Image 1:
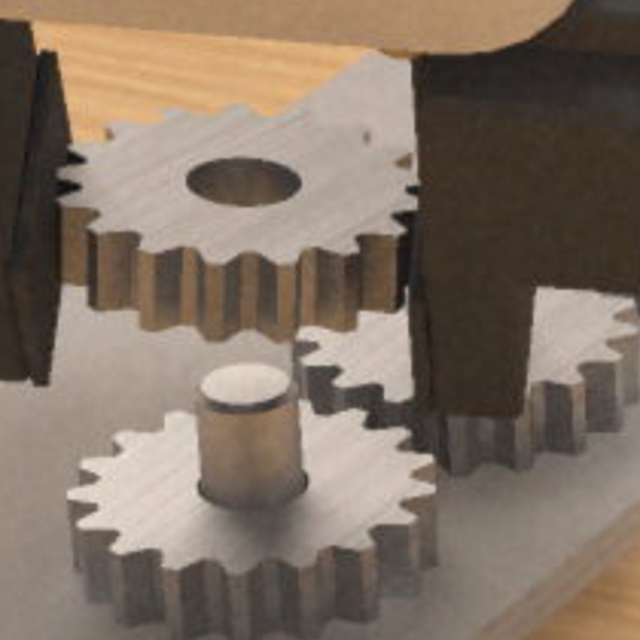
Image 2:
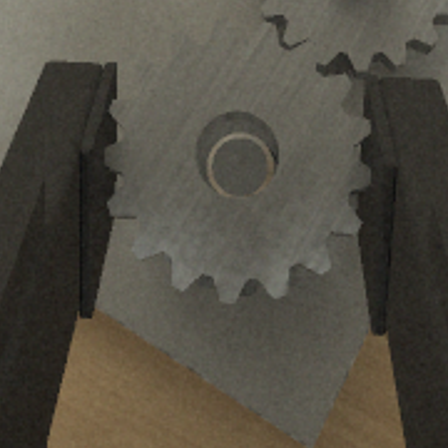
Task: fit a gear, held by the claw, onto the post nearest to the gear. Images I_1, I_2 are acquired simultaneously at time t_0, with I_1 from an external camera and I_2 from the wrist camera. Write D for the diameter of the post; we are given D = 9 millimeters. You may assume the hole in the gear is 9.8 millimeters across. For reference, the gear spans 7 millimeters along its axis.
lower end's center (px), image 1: [242, 259]
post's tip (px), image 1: [245, 383]
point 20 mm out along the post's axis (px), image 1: [229, 175]
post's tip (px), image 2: [239, 166]
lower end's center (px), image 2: [237, 160]
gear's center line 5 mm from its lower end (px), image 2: [237, 156]
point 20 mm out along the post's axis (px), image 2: [226, 150]
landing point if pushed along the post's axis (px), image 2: [244, 169]
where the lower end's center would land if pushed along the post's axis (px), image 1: [251, 385]
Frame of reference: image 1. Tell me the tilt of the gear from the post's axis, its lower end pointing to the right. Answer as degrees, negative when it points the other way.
-5
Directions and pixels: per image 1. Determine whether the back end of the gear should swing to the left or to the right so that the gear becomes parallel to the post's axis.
left
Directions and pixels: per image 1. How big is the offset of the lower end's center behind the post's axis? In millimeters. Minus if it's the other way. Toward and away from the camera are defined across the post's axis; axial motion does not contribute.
-0.4
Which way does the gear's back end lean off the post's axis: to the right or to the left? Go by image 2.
right
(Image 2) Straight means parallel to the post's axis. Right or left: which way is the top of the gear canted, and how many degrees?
Right, 5 degrees
